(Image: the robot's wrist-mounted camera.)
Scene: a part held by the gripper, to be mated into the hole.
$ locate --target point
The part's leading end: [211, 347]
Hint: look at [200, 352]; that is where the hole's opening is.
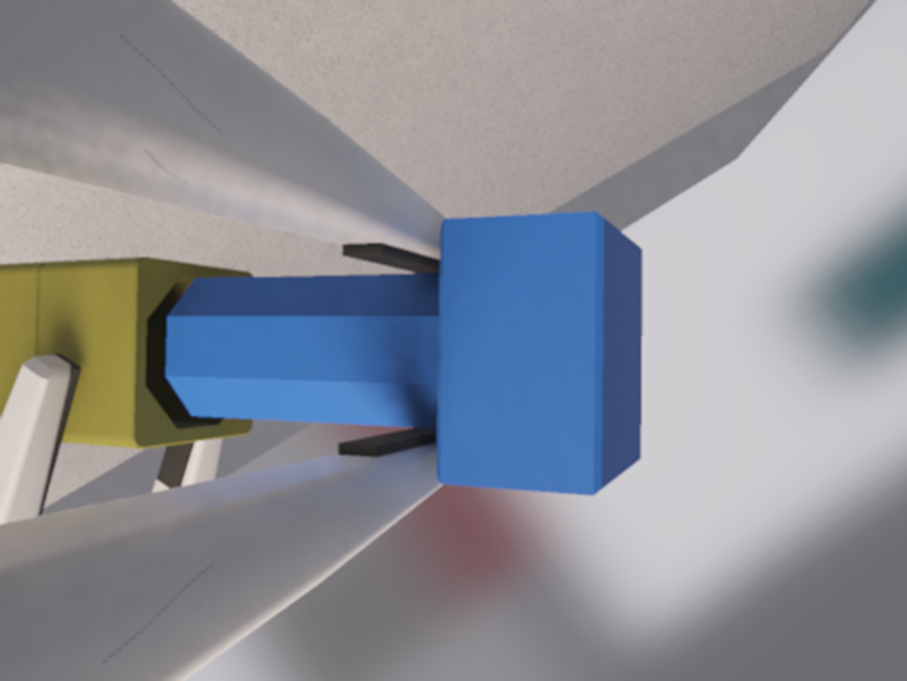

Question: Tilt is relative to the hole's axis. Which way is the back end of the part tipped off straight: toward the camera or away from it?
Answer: The back end is tipped away from the camera.
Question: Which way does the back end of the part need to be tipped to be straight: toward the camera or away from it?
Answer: The back end needs to be tipped toward the camera.
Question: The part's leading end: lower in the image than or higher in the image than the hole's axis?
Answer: higher
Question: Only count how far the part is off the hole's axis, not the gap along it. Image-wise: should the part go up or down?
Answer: Down
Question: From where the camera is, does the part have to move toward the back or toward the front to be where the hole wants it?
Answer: front
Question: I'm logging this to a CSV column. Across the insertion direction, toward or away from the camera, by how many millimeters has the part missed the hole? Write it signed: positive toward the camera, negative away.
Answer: -1
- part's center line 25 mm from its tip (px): [313, 348]
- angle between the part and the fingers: 90°
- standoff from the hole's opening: 2 mm
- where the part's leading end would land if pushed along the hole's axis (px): [203, 346]
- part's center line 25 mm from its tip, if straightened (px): [309, 348]
